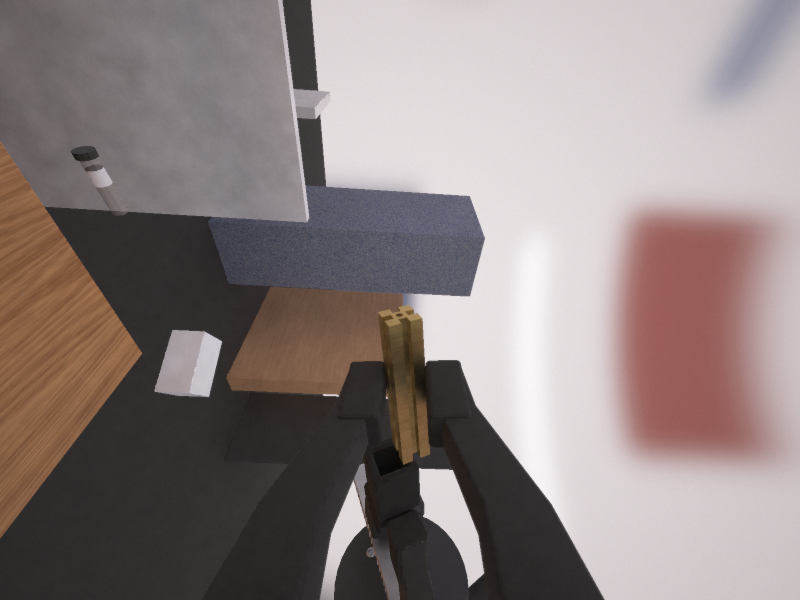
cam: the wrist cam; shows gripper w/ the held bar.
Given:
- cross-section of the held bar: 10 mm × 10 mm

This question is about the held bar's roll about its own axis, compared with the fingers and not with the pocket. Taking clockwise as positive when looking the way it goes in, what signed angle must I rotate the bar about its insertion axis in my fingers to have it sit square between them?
23°
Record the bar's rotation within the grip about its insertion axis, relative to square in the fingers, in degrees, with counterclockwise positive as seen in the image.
+23°
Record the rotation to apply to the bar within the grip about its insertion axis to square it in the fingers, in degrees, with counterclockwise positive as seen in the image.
-23°
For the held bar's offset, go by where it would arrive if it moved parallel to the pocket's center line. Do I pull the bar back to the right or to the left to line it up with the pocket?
left
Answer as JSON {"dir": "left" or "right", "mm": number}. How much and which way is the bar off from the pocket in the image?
{"dir": "right", "mm": 8.0}
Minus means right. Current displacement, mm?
-8.0 mm
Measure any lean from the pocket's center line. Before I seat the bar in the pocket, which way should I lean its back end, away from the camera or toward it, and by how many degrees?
Toward the camera, by 3 degrees.
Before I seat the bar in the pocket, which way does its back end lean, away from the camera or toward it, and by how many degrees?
Away from the camera, by 3 degrees.
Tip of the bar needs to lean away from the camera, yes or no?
Yes
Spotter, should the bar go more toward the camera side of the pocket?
No
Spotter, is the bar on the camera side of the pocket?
Yes
